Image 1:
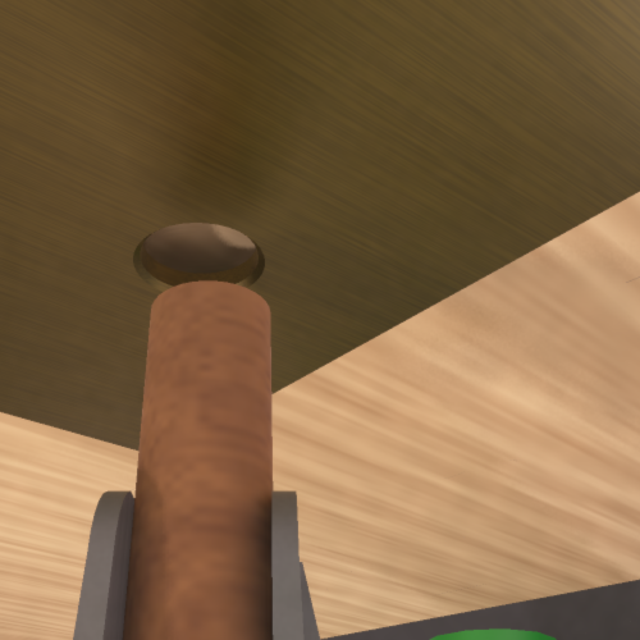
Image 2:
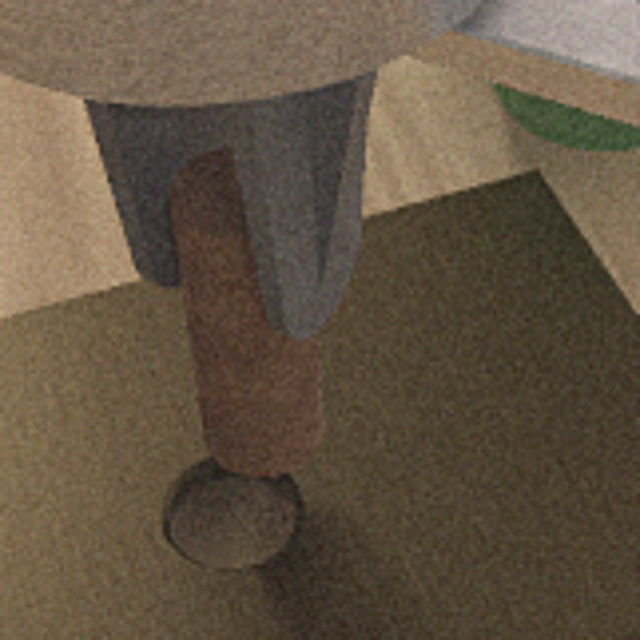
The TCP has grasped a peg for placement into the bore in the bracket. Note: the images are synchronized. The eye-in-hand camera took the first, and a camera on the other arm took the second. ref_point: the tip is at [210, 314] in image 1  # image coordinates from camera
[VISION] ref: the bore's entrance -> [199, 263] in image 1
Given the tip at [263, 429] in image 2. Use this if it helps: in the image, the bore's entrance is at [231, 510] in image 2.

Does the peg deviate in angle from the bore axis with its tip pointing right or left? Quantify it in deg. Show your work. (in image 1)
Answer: Tip at [210, 314]
30 mm back along its center line: [203, 518]
If it were straight, that would be at [205, 518]
The difference has a component of 2.2 px left
At about 7.98 px/mm, that's 2.2 / 7.98 = 0.3 mm
Its tail end leans asin(0.3 / 30) = 1° that way, so its tip points right
Final answer: right, 1°

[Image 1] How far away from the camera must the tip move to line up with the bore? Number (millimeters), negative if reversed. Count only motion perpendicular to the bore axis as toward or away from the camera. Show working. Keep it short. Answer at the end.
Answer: Image 1: tip at [210, 314], bore at [199, 263]
Image 2: tip at [263, 429], bore at [231, 510]
Let g be the gap along the axis, d the offset away from image 1's camera, and s the offset to the right in image 1
s ≈ 2.0 mm
In image 1 it looks 7.4 mm out along the axis: 0.82 g + 0.57 d - 0.01 s = 7.4
In image 2 it looks 10.8 mm out along the axis: 0.61 g - 0.57 d - 0.55 s = 10.8
Solving: g = 13.5 mm, d = -6.4 mm
Final answer: 6.4

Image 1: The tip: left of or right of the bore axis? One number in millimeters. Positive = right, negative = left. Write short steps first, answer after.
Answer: Tip at [210, 314], bore at [199, 263]
Gap along the axis ≈ 13.5 mm
Pushed straight in, it lands at [212, 240]
Its miss has a component of 12.8 px right
Scale that way ≈ 6.27 px/mm
Offset = 12.8 / 6.27 = 2.0 mm
Final answer: 2.0
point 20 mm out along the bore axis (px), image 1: [195, 373]
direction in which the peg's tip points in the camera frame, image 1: [0.03, -0.81, 0.58]
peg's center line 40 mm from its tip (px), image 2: [242, 228]
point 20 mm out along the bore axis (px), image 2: [221, 423]
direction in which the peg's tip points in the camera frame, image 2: [0.07, 0.74, 0.67]
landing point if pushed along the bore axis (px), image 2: [268, 487]
